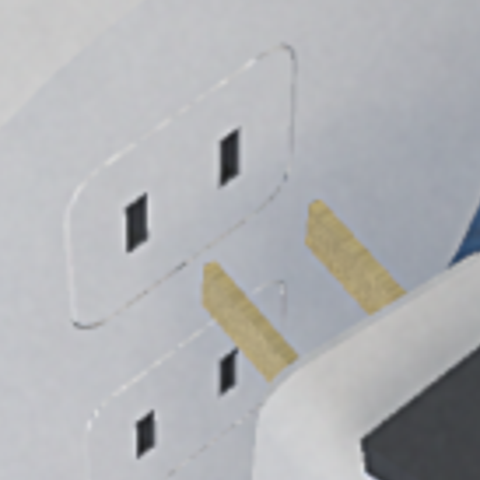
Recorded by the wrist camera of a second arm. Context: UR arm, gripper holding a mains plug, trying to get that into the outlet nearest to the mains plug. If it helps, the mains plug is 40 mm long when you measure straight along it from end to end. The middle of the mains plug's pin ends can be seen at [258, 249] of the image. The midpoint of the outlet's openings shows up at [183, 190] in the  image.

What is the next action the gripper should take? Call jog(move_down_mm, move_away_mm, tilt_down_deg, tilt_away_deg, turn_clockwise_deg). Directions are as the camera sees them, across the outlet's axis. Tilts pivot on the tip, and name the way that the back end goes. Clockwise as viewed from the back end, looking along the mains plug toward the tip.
jog(0.4, 3.4, -7, 1, 0)
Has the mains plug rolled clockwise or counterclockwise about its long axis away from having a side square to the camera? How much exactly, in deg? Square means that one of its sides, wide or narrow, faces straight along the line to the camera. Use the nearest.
25 degrees clockwise
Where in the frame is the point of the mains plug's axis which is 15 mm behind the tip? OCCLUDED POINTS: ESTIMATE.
[352, 354]
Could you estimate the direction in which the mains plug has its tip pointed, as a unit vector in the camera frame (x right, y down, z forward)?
[-0.57, -0.72, 0.40]
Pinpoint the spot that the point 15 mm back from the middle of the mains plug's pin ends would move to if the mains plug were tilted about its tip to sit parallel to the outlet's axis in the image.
[365, 341]
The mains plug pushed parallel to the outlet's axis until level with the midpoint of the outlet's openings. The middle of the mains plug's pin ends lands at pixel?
[174, 176]
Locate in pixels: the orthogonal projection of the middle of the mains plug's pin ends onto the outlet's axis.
[267, 262]
